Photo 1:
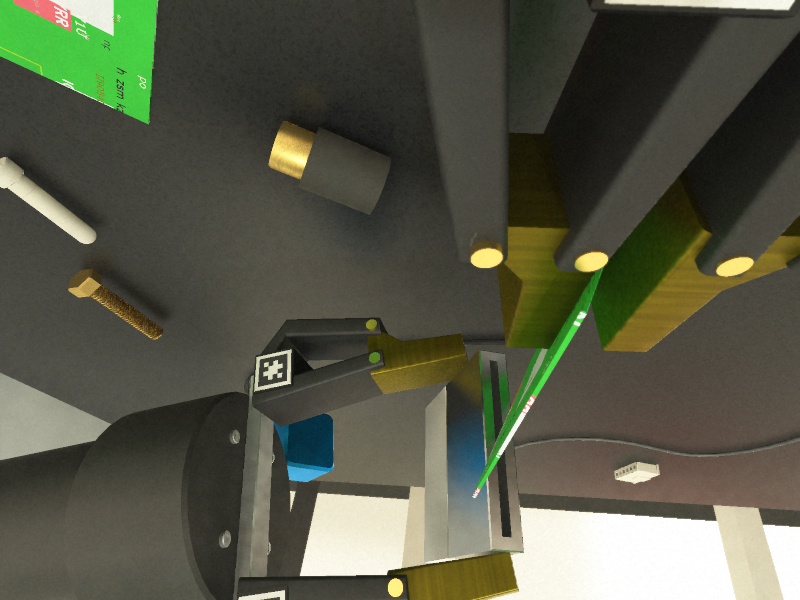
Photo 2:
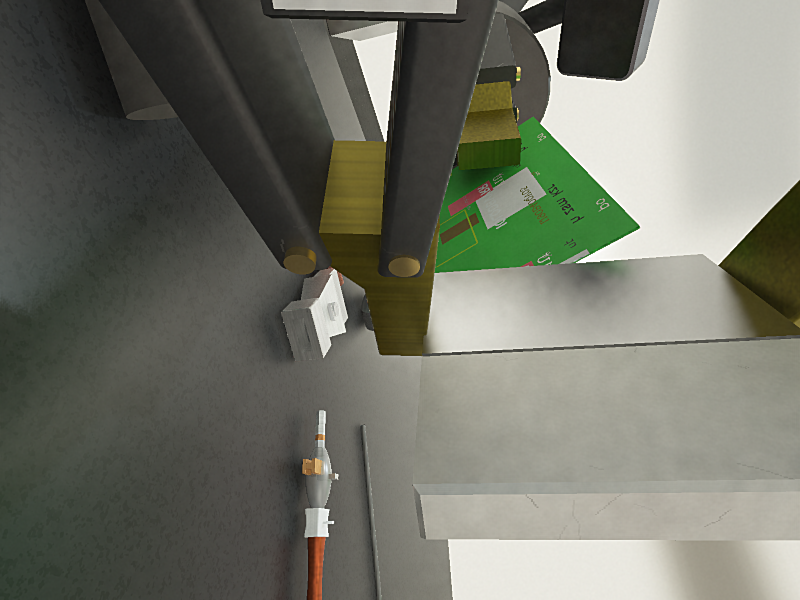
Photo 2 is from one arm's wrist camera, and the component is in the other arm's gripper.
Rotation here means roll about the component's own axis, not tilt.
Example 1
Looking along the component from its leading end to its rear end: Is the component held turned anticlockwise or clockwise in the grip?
Anticlockwise
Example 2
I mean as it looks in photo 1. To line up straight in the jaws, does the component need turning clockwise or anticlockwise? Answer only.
Anticlockwise
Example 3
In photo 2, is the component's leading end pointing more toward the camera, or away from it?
Toward
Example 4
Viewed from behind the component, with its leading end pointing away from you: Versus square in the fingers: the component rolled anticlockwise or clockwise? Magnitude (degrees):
Clockwise, 27 degrees
